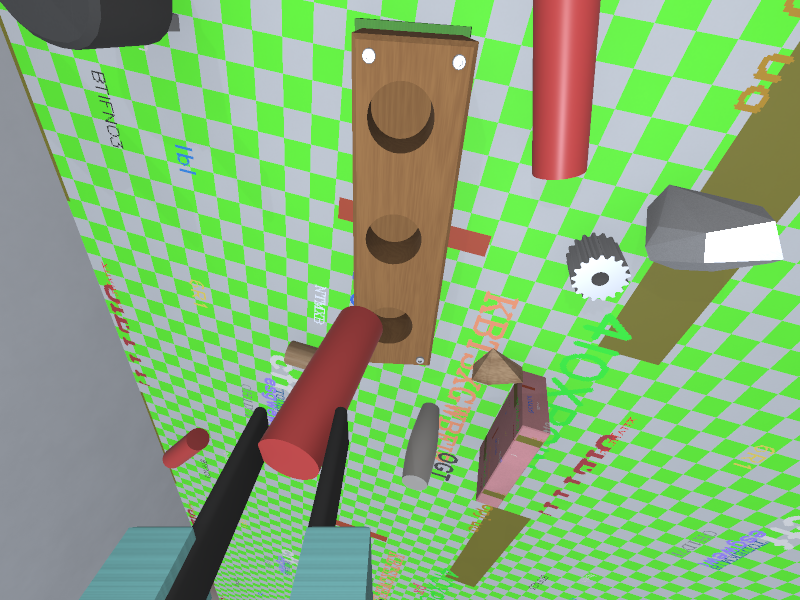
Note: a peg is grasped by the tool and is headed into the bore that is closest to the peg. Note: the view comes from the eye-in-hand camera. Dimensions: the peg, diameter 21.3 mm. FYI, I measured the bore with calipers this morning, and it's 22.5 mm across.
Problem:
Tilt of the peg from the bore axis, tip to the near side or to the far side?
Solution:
near side
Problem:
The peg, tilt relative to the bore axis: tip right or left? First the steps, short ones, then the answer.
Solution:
Tip at (360, 324)
50 mm back along its center line: (312, 413)
If it were straight, that would be at (347, 417)
The difference has a component of 36.1 px left
At about 2.87 px/mm, that's 36.1 / 2.87 = 12.6 mm
Its rear end leans asin(12.6 / 50) = 15° that way, so its tip points right
=> right
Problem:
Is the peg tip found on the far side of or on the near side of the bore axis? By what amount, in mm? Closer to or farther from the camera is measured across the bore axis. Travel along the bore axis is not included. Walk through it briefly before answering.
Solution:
Tip at (360, 324), bore at (388, 326)
Gap along the axis ≈ 5.1 mm
Pushed straight in, it lands at (361, 317)
Its miss has a component of 6.4 px to the near side
Scale that way ≈ 1.64 px/mm
Offset = 6.4 / 1.64 = 3.9 mm
=> near side, 3.9 mm
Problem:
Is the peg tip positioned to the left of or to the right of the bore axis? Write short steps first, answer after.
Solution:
Tip at (360, 324), bore at (388, 326)
Gap along the axis ≈ 5.1 mm
Pushed straight in, it lands at (361, 317)
Its miss has a component of 27.9 px left
Scale that way ≈ 2.14 px/mm
Offset = 27.9 / 2.14 = 13.0 mm
=> left
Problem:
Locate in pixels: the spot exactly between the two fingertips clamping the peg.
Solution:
(303, 426)
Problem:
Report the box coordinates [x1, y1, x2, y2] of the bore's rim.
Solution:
[364, 307, 412, 343]
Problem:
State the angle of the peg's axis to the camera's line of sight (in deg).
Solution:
45 degrees
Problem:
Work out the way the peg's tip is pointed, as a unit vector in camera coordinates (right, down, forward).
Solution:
[0.26, -0.57, 0.78]
